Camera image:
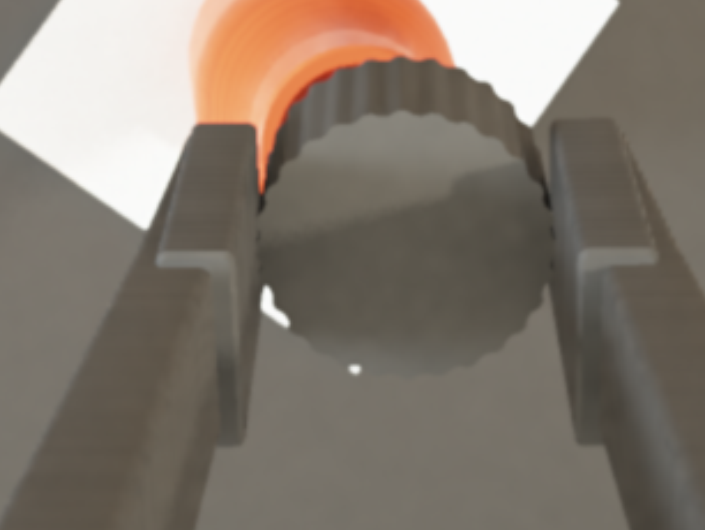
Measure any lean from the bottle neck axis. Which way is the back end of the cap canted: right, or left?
It's canted left.

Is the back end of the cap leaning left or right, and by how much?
Left, 8°

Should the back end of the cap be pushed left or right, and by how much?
Right, 8°

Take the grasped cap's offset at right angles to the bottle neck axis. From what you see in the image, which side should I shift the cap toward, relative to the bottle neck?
The left

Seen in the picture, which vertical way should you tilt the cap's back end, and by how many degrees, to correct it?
Up, 15°
